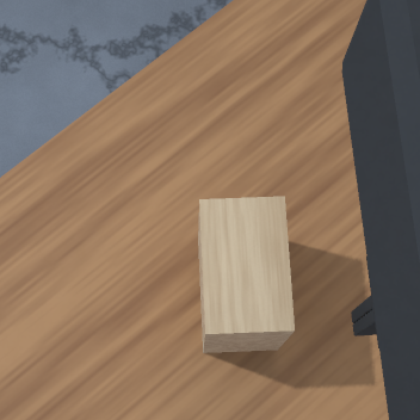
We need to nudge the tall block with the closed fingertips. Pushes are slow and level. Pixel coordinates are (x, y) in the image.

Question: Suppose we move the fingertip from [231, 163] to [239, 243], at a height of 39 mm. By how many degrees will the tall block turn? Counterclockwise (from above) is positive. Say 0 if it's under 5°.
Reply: 0
